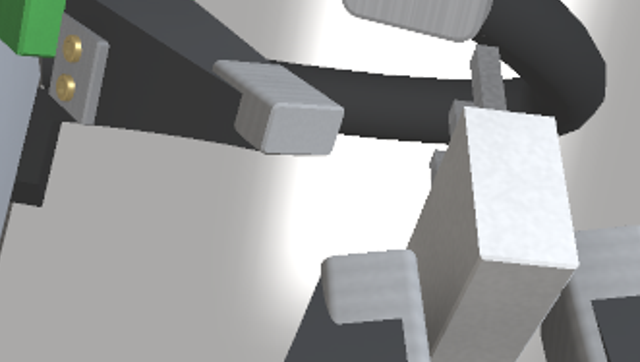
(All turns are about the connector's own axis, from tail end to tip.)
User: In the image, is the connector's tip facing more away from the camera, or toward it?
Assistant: away
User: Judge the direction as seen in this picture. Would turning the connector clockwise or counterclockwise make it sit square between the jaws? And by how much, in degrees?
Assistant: 15.6° counterclockwise
